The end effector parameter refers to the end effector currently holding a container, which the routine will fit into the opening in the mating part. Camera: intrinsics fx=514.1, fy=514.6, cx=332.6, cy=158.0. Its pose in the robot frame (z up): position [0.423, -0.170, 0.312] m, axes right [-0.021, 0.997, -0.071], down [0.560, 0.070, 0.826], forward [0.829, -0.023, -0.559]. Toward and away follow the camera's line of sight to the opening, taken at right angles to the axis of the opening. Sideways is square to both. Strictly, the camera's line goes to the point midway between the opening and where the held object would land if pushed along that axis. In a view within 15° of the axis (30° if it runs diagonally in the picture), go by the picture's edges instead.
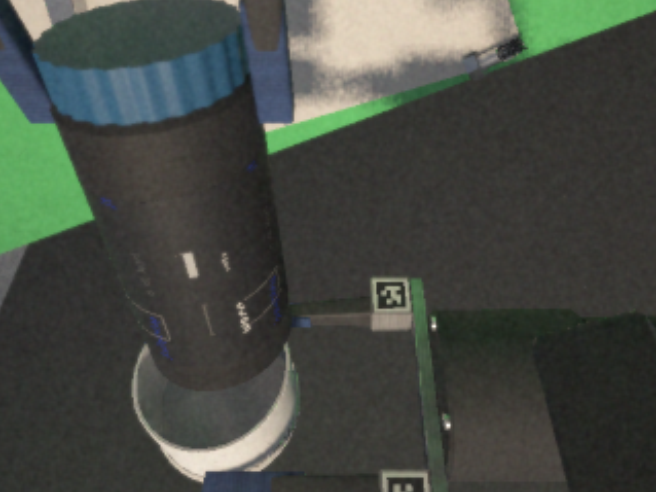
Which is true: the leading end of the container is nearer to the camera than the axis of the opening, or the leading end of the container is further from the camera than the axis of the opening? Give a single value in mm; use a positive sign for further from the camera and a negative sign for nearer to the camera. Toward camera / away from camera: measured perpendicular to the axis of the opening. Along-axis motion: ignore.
4

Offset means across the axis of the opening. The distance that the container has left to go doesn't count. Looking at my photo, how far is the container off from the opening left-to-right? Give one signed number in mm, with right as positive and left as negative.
+8 mm

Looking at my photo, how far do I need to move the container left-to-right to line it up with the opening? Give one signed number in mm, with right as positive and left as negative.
-8 mm

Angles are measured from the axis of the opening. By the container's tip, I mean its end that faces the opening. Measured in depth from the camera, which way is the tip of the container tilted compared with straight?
Toward the camera

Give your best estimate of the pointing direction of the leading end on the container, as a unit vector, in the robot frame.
[0.93, 0.09, 0.35]

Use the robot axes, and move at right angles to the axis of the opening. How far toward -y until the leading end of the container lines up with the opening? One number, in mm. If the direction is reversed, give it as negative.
4

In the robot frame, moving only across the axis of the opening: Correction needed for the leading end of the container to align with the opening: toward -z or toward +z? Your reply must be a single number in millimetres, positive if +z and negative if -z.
8

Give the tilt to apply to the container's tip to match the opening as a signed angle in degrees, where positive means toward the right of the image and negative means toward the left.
+5°

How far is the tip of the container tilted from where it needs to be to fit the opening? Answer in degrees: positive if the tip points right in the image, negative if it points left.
-5°

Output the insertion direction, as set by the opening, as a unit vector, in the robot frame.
[0.99, 0.05, 0.15]

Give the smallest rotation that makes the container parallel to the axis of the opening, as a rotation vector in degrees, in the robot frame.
[0, 12, -3]
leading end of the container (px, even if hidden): (223, 329)
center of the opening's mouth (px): (212, 366)
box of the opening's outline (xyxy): [136, 299, 285, 448]
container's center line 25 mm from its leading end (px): (209, 279)
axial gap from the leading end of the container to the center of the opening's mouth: 12 mm
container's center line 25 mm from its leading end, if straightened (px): (209, 293)
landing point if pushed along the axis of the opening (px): (229, 343)
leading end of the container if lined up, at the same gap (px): (205, 352)
